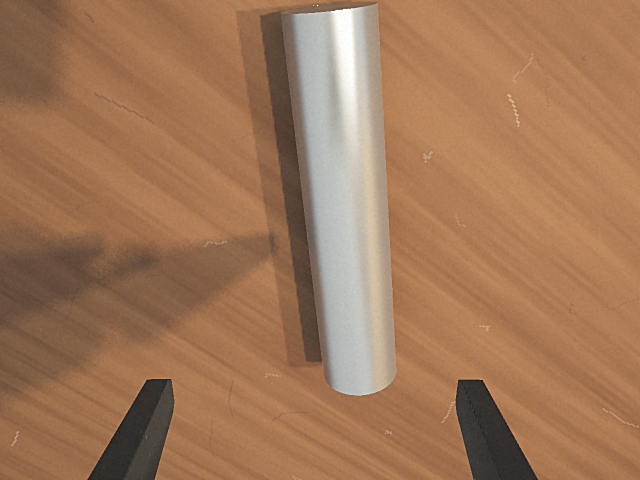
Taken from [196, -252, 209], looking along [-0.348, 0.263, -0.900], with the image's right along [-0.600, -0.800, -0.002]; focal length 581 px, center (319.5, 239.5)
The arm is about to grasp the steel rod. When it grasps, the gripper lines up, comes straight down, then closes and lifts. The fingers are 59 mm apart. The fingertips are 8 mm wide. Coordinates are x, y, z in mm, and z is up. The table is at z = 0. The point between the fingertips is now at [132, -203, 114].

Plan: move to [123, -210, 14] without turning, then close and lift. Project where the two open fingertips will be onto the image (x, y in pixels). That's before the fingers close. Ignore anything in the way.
[268, 213] and [429, 213]

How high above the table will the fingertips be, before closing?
14 mm

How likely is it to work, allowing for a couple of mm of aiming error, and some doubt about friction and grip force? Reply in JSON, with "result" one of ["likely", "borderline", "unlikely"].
{"result": "likely"}
